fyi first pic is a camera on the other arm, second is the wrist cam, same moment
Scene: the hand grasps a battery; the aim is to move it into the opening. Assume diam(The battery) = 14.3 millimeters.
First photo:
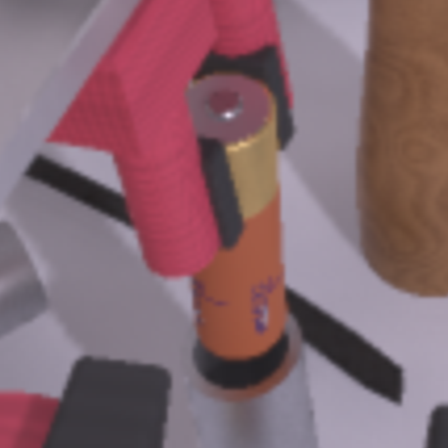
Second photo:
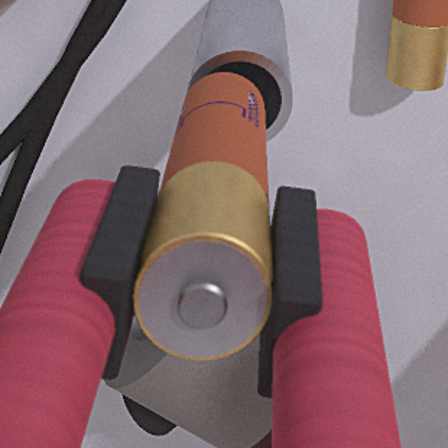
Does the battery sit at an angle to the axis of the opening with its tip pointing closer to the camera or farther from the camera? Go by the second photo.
Farther
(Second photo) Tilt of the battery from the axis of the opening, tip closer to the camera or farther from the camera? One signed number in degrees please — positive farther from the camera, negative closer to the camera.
5
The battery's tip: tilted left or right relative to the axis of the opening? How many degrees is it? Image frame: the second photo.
0°
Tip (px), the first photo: (240, 320)
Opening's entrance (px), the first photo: (240, 348)
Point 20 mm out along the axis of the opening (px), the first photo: (224, 268)
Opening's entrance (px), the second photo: (239, 100)
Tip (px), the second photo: (223, 110)
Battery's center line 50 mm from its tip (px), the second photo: (203, 300)
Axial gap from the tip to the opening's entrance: 3.5 mm
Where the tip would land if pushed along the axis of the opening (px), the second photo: (224, 102)
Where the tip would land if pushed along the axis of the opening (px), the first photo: (243, 333)
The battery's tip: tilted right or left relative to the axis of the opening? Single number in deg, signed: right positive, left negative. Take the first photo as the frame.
-4
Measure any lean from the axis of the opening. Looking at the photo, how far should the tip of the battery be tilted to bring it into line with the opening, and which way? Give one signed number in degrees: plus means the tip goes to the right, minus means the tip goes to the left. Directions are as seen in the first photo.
4°
